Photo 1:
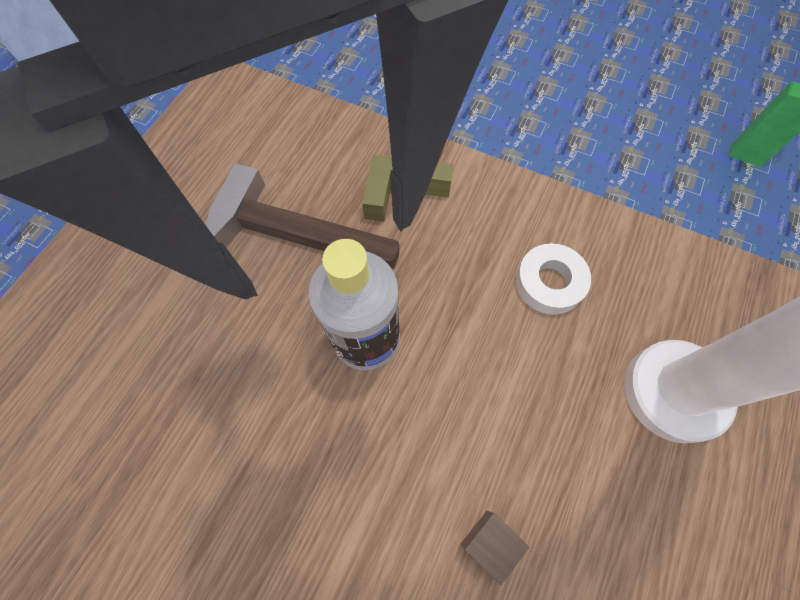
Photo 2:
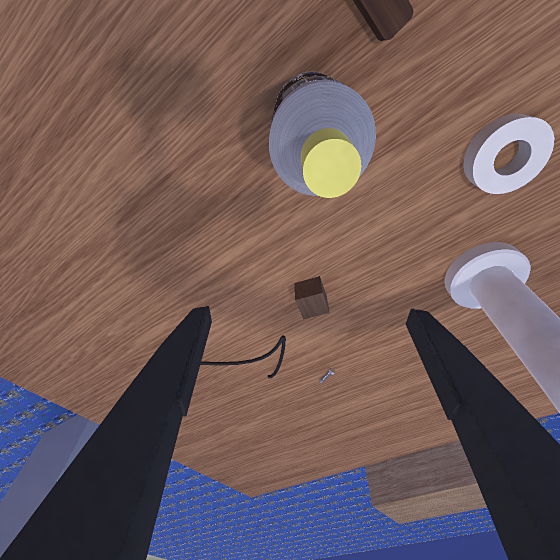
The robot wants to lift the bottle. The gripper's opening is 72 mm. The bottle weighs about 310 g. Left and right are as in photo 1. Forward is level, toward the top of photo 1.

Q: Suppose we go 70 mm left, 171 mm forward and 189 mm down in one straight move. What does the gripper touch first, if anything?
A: Nothing
